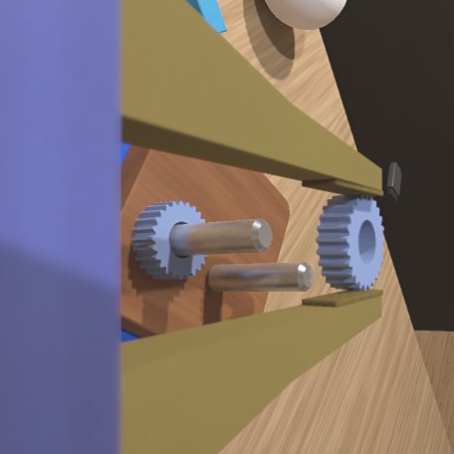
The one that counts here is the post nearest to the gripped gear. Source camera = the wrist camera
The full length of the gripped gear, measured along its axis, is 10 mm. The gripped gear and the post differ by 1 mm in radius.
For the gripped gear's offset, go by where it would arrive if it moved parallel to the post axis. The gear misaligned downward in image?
Yes

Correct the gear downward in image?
No

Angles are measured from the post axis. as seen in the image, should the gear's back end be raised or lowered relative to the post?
it should be raised.

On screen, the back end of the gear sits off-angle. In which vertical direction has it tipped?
Down

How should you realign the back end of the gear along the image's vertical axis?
Tilt it up

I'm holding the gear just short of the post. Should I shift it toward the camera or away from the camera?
I should shift it away from the camera.

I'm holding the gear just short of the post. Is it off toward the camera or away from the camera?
It's off toward the camera.
